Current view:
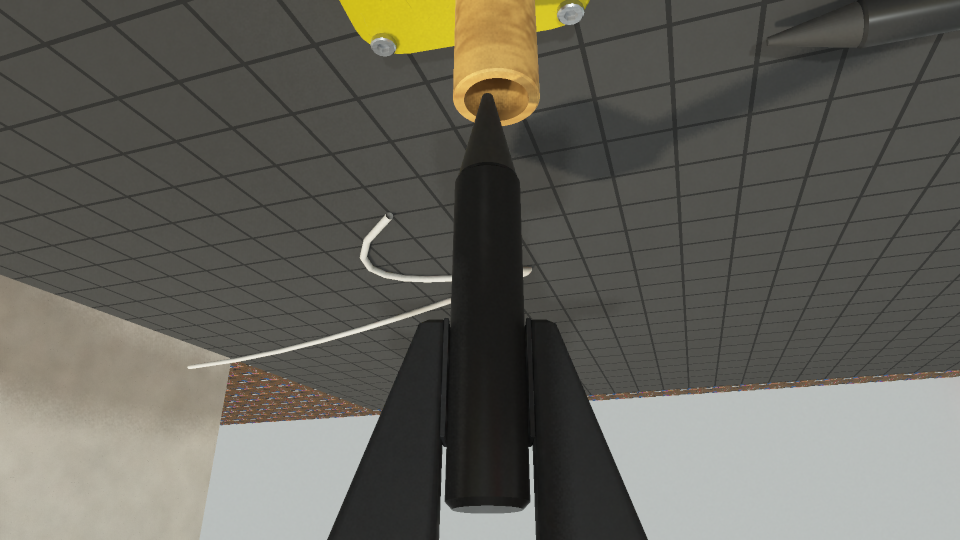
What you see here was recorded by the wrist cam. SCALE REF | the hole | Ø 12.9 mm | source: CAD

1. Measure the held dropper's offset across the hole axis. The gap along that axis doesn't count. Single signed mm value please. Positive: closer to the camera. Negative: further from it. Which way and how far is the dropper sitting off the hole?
1.4
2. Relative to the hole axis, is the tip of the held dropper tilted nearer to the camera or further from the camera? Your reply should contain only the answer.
Further
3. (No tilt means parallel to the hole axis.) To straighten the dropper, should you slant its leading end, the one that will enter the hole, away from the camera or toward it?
toward
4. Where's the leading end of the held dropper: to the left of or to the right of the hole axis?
Left
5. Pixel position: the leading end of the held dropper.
(487, 96)
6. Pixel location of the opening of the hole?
(496, 100)
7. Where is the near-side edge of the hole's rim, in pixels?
(496, 77)
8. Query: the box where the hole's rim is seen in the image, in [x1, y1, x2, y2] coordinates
[464, 78, 528, 121]
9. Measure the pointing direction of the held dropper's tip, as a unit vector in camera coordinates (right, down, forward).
[0.00, -0.88, 0.48]
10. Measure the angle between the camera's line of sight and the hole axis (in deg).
50.2°
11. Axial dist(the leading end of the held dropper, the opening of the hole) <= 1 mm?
Yes
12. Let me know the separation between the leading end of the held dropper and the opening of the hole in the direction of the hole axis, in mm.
0.2 mm
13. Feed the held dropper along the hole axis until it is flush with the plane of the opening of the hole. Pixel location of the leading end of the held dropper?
(487, 96)
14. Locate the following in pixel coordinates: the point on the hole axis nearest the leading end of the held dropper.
(496, 101)
